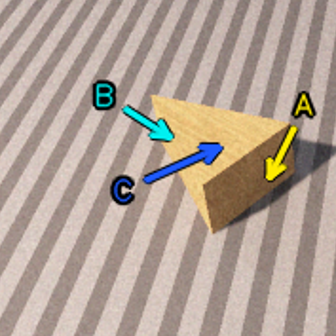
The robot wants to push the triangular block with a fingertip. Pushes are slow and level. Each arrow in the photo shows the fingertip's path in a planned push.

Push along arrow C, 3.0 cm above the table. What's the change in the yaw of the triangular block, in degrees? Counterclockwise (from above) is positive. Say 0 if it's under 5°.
31
